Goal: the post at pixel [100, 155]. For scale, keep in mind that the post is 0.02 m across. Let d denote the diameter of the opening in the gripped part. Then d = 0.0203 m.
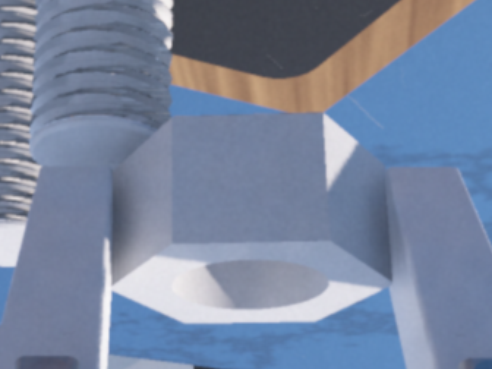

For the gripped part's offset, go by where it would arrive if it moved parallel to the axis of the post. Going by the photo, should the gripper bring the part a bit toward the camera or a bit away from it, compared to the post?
A bit toward the camera, 0.9 mm.

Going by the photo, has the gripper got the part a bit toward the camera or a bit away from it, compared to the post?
A bit away from the camera, 0.9 mm.
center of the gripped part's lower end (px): (247, 167)
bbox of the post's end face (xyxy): [33, 125, 166, 182]
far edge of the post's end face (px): (103, 182)
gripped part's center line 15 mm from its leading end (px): (249, 271)
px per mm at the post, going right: 7.4
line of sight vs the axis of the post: 65°
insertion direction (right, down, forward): [0.01, -0.93, 0.38]
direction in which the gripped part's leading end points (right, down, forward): [0.01, -0.93, 0.38]
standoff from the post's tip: 1.3 mm
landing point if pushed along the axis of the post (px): (247, 158)
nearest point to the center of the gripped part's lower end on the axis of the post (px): (100, 164)
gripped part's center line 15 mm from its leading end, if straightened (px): (249, 271)
